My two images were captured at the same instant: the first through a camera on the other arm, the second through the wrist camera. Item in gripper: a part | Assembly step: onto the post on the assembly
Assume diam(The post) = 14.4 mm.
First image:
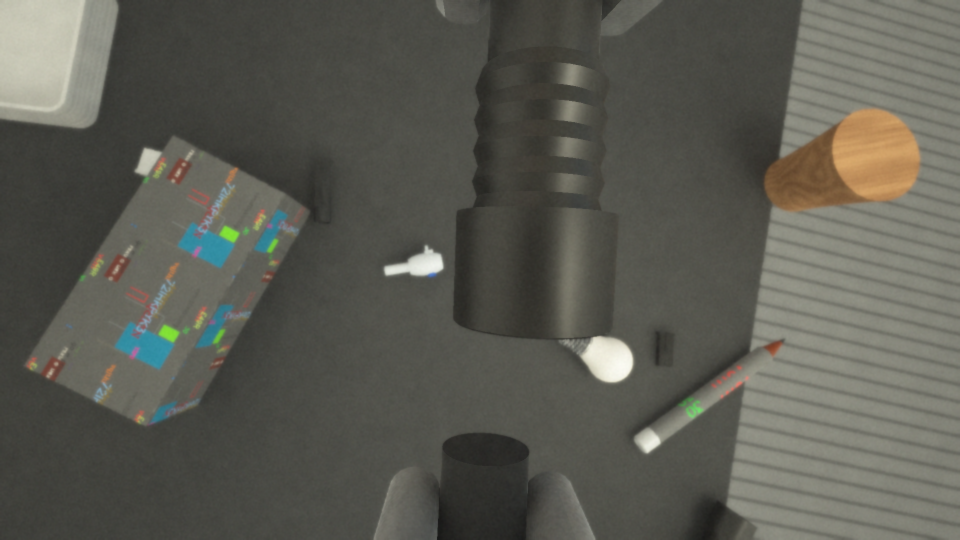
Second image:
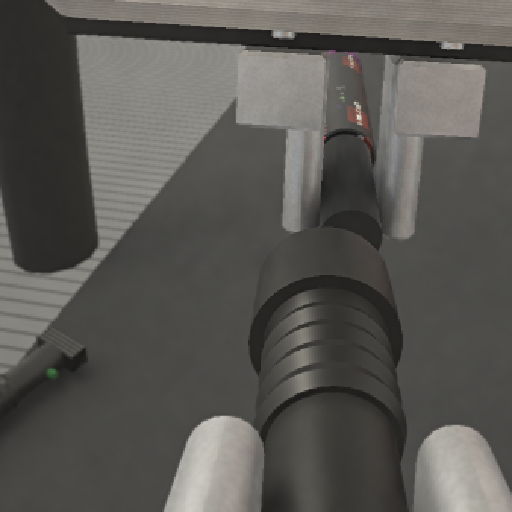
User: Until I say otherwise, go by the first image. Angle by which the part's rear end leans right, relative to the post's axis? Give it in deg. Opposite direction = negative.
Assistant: 0
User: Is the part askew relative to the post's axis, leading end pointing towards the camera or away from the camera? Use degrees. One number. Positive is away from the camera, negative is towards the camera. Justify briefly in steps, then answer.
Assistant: If it were straight, the part would be seen about 86° from end-on
It's seen about 80° from end-on
Its rear end leans 86 - 80 = 6° towards the camera, so its leading end points away from the camera
Answer: 6
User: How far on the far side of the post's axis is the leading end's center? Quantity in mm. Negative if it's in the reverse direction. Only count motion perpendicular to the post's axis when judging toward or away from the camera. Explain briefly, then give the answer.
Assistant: The first image: leading end at (530, 322), post at (485, 447)
The second image: leading end at (323, 287), post at (350, 237)
Let g be the gap along the axis, d the offset away from the first image's camera, and s the offset to the right in the first image
s ≈ 6.4 mm
In the first image it looks 19.1 mm out along the axis: 0.94 g + 0.35 d - 0.02 s = 19.1
In the second image it looks 8.8 mm out along the axis: 0.55 g + 0.81 d - 0.22 s = 8.8
Solving: g = 21.1 mm, d = -1.7 mm
Answer: -1.7
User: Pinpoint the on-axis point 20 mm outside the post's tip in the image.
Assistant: (491, 326)
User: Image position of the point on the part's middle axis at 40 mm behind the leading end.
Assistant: (542, 69)
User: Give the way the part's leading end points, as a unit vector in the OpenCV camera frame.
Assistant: [-0.04, 1.00, 0.06]
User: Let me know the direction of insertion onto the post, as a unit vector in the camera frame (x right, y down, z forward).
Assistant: [-0.05, 1.00, -0.06]
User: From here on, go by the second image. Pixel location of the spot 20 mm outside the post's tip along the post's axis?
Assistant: (354, 295)
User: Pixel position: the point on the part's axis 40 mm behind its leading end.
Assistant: (331, 454)
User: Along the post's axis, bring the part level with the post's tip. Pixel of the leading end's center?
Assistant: (324, 226)
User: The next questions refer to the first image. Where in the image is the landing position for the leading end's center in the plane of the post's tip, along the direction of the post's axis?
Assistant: (524, 454)
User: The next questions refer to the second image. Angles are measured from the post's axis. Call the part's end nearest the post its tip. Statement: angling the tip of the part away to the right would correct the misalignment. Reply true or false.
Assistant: true
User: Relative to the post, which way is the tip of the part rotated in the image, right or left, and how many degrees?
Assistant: Left, 2 degrees
